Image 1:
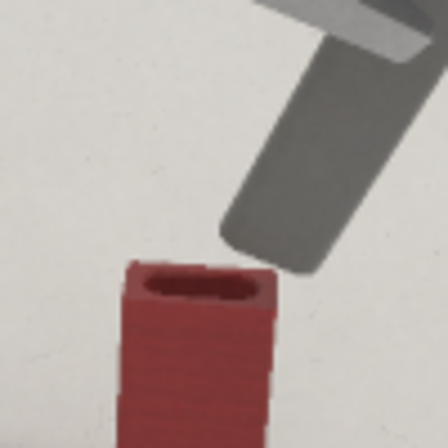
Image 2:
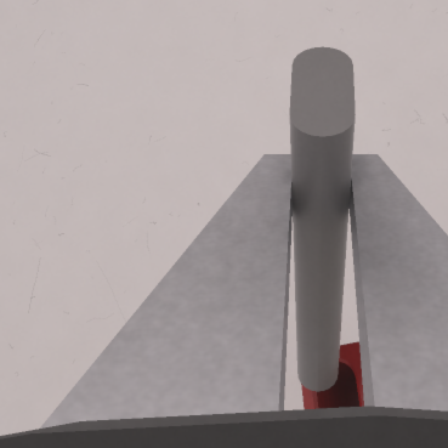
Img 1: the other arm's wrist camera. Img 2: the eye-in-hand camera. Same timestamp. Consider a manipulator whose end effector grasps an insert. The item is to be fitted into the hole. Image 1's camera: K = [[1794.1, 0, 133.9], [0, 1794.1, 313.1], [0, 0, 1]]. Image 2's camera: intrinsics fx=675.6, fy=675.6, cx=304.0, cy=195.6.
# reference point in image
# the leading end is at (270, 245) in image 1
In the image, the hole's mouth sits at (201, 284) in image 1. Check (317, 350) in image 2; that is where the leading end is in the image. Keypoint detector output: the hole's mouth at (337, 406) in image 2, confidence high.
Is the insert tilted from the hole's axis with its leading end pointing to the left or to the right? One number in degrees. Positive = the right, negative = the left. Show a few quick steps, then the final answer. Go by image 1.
Leading end at (270, 245)
30 mm back along its center line: (347, 116)
If it were straight, that would be at (285, 61)
The difference has a component of 63.6 px to the right
At about 6.81 px/mm, that's 63.6 / 6.81 = 9.3 mm
Its rear end leans asin(9.3 / 30) = 18° that way, so its leading end points to the left
So: -18
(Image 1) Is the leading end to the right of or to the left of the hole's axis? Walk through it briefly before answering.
Leading end at (270, 245), hole at (201, 284)
Gap along the axis ≈ 7.4 mm
Pushed straight in, it lands at (266, 288)
Its miss has a component of 65.7 px to the right
Scale that way ≈ 6.3 px/mm
Offset = 65.7 / 6.3 = 10.4 mm
So: Right
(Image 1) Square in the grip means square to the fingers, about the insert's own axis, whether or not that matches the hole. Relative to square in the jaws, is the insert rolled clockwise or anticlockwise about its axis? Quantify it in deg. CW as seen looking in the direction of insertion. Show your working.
Across its leading end, its midline runs from (219, 225) to (319, 265)
Square in the fingers, that would run from (219, 225) to (320, 264)
So it's rolled about 1° clockwise
So: 1 deg clockwise
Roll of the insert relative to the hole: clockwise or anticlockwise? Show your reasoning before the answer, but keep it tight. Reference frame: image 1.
Across its leading end, its midline runs from (219, 225) to (319, 265)
Matched to the hole, that would run from (219, 227) to (320, 262)
So it's rolled about 4° clockwise
So: Clockwise
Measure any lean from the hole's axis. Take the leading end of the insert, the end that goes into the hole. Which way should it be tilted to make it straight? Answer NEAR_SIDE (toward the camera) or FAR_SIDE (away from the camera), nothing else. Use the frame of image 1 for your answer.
NEAR_SIDE
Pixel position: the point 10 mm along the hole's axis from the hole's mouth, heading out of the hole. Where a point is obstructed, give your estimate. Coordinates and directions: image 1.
(204, 226)
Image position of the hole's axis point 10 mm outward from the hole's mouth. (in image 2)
(320, 403)
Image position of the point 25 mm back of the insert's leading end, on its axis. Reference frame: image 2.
(319, 281)
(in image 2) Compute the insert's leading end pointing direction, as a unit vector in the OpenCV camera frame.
[0.01, 0.66, 0.75]
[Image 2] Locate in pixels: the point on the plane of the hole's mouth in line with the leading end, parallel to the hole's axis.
(330, 355)
